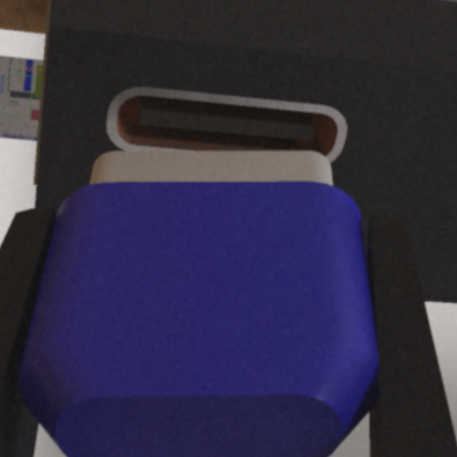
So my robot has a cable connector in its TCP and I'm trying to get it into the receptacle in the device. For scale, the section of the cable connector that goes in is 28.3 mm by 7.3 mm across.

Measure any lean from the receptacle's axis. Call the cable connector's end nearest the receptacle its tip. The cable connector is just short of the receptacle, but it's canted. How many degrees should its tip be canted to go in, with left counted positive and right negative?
+6°

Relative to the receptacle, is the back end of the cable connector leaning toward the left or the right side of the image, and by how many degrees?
Toward the left side, 6 degrees

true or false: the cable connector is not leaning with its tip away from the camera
false

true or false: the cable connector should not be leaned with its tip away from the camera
true

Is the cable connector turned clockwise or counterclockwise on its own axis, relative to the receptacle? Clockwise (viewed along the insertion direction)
Counterclockwise

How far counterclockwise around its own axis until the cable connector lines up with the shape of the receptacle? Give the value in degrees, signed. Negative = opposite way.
-10

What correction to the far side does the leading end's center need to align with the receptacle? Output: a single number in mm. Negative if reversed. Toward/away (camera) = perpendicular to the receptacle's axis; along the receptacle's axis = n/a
1

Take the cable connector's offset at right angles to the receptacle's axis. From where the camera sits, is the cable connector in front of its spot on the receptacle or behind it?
in front
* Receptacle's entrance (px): [229, 129]
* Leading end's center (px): [212, 175]
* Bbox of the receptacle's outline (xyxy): [117, 95, 337, 160]
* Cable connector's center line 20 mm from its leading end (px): [207, 282]
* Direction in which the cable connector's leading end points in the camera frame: [-0.04, -0.58, 0.82]
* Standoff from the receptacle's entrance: 11 mm
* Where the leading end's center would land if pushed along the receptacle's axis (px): [206, 126]
